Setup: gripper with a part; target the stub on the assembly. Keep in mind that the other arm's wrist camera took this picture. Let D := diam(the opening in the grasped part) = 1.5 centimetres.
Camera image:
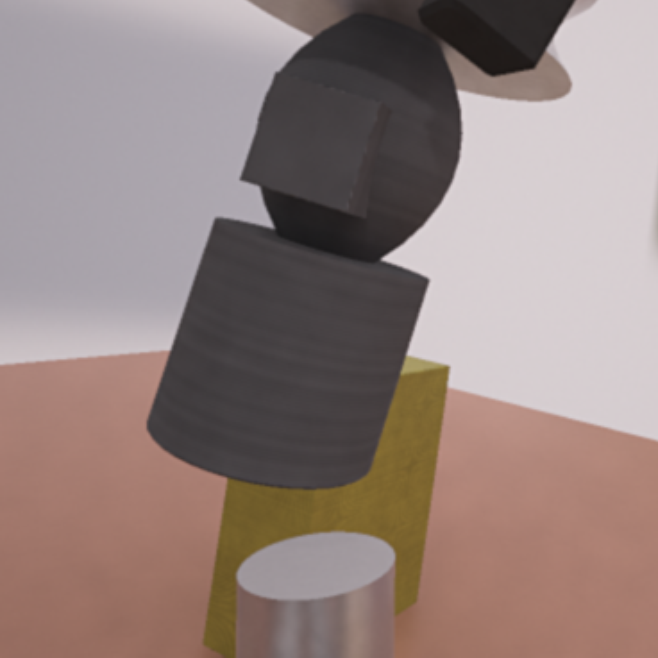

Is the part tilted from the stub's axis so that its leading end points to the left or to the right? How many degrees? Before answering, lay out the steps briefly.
Leading end at (263,444)
30 mm back along its center line: (361,141)
If it were straight, that would be at (267,126)
The difference has a component of 94.0 px to the right
At about 10.93 px/mm, that's 94.0 / 10.93 = 8.6 mm
Its rear end leans asin(8.6 / 30) = 17° that way, so its leading end points to the left
Final answer: 17° left
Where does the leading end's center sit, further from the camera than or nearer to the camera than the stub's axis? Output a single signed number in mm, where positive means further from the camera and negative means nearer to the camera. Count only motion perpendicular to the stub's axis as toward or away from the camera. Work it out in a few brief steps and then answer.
Leading end at (263,444), stub at (318,562)
Gap along the axis ≈ 12.3 mm
Pushed straight on, it lands at (262,576)
Its miss has a component of 6.3 px nearer to the camera
Scale that way ≈ 4.54 px/mm
Offset = 6.3 / 4.54 = 1.4 mm
Final answer: -1.4
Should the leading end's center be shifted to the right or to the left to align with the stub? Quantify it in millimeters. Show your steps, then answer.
Leading end at (263,444), stub at (318,562)
Gap along the axis ≈ 12.3 mm
Pushed straight on, it lands at (262,576)
Its miss has a component of 56.7 px to the left
Scale that way ≈ 11.16 px/mm
Offset = 56.7 / 11.16 = 5.1 mm
Final answer: 5.1 mm right
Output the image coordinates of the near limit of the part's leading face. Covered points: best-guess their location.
(256,485)
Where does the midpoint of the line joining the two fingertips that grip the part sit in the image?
(388,69)
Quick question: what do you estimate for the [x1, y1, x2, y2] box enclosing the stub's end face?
[237, 532, 394, 600]
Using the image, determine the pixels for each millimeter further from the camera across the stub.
4.4
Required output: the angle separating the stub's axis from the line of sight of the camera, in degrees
67
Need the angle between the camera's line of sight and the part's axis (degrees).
72
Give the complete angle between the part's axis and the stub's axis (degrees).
17
